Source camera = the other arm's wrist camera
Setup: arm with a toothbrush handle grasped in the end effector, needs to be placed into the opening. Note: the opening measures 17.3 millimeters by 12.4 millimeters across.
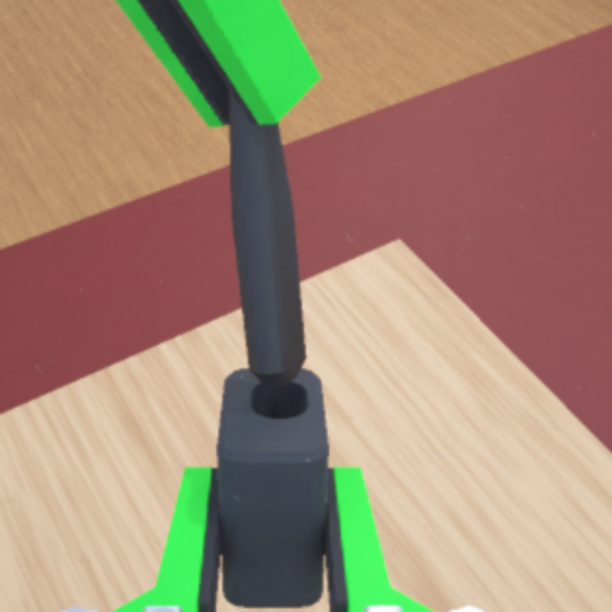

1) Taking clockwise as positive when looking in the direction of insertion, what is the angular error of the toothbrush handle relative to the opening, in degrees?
29°
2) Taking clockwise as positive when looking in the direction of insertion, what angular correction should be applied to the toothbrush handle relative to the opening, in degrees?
-29°
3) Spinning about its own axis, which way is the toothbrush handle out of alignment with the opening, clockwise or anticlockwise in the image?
It's out clockwise.
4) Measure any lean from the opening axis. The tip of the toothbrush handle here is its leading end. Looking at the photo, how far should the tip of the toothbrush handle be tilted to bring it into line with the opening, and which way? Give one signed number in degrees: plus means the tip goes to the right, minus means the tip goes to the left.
-6°
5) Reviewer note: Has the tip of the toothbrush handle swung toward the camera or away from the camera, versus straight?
The tip has swung 9° toward the camera.
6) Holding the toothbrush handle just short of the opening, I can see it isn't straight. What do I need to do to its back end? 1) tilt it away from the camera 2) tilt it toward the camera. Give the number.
2
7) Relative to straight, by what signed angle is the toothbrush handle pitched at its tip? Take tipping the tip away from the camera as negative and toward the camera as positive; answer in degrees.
+9°
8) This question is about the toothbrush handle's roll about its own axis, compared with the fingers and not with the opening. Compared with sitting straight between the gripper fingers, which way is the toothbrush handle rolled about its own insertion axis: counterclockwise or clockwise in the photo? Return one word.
counterclockwise
